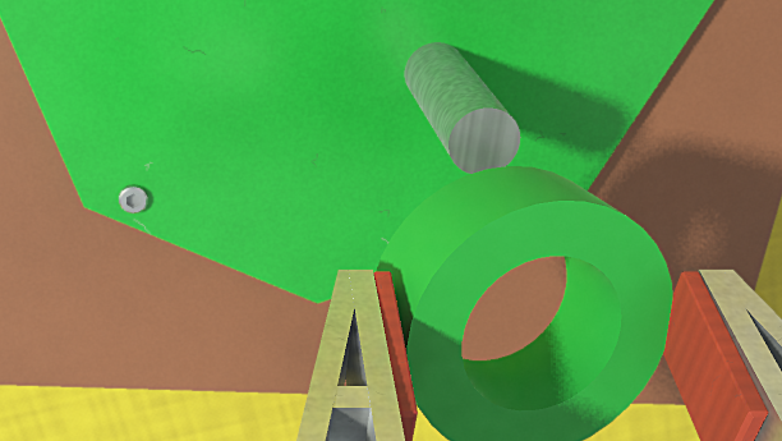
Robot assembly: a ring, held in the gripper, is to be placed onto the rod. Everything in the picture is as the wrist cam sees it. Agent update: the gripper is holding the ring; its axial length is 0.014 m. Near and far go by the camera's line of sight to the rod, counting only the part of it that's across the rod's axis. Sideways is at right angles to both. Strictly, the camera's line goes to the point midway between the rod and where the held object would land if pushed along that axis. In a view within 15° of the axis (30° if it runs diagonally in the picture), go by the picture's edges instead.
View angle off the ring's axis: 35°
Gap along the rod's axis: 13.5 mm
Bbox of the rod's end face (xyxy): [448, 108, 520, 175]
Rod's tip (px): (484, 142)
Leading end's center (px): (494, 290)
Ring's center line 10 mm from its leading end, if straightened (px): (513, 326)

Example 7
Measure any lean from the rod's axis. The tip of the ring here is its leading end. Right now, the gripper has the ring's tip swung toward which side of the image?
Left

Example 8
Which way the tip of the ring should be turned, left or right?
It should be turned to the right.
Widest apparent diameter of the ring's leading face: 264 px
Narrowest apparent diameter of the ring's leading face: 218 px

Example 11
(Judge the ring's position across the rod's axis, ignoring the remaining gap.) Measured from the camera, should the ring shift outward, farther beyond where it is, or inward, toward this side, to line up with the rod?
Inward
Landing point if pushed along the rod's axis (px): (470, 247)
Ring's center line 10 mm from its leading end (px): (527, 320)

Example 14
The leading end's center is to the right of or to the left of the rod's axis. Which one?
Left

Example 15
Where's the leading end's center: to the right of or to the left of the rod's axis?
Left
